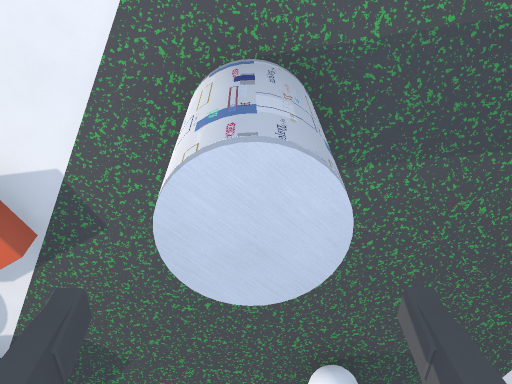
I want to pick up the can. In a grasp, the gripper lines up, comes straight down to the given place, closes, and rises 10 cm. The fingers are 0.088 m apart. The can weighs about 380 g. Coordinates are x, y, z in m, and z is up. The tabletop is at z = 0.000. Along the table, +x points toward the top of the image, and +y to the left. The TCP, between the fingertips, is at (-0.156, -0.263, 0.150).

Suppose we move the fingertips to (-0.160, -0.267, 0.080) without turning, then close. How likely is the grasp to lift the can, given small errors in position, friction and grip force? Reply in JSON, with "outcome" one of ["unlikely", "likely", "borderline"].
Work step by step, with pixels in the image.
Open fingertips: (154, 191) and (359, 191)
Their height above the table: 0.080 m
Way in: clear.
The fingers overlap it by 0.030 m from their tips.
Width at the pads: 0.073 m
Once gripped, the pads press on it head-on.
Weight: about 380 g
Center of mass: (251, 165), 0.001 m horizontally from the middle of where it's gripped
The pads can hold that.
Answer: {"outcome": "likely"}
